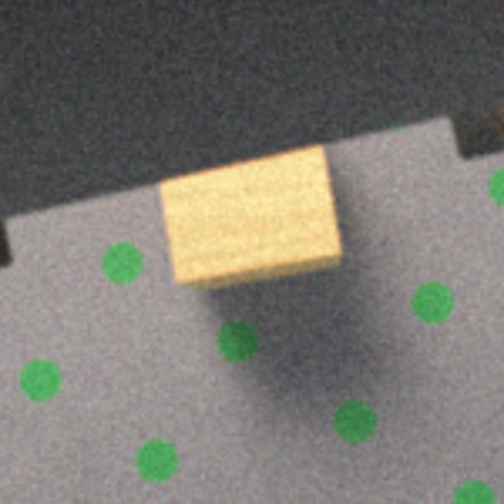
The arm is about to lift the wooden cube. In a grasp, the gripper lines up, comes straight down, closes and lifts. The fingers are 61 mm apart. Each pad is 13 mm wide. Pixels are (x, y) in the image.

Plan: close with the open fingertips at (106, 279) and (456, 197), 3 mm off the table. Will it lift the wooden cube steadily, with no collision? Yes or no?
Yes
